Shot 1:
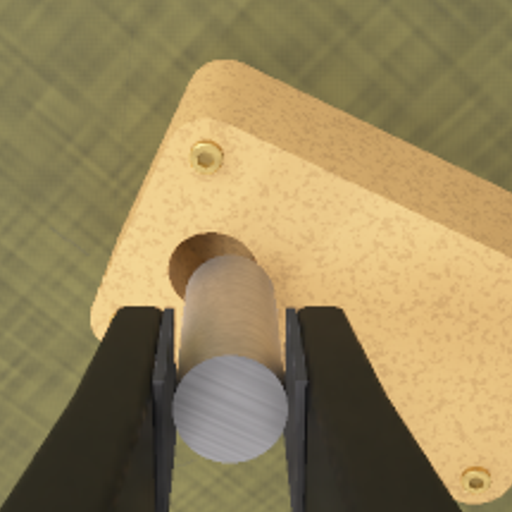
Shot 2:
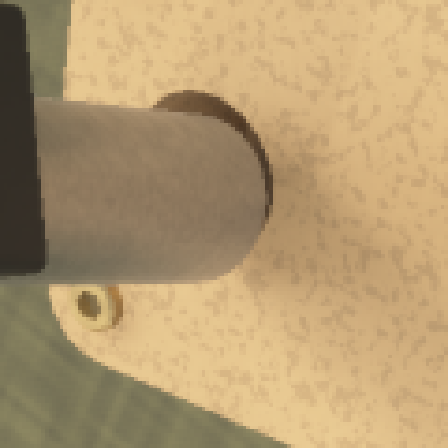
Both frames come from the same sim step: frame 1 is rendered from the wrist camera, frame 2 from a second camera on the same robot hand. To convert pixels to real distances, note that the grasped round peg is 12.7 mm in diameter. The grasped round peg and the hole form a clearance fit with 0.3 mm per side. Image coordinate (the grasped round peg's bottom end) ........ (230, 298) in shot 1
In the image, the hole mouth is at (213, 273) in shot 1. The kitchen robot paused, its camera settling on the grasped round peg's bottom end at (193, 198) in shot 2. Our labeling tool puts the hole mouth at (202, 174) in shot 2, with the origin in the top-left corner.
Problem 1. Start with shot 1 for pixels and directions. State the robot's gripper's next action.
Tilt the grasped round peg's back end 3.2° left and 15.2° farther from the camera, pivoting on its tip. Move the grasped round peg 3 mm left and 1 mm closer to the camera. Then guide it straight in.

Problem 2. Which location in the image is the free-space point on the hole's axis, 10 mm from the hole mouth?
(204, 309)

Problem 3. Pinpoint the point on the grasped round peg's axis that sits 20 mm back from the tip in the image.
(230, 345)

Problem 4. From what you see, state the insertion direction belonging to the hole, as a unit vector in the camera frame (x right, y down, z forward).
[0.11, -0.56, 0.82]

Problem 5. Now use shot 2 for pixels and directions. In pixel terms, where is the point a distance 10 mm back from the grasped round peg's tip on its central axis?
(106, 194)

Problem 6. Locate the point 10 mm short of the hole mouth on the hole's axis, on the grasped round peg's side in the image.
(112, 203)

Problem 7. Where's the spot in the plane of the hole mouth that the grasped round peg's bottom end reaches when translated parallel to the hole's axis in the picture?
(235, 184)

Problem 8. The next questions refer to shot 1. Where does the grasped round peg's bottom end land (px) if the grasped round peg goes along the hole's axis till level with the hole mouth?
(233, 281)

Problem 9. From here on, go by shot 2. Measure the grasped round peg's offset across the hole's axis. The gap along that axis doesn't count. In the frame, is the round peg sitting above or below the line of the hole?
Below

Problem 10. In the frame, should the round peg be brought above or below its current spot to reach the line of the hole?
Above
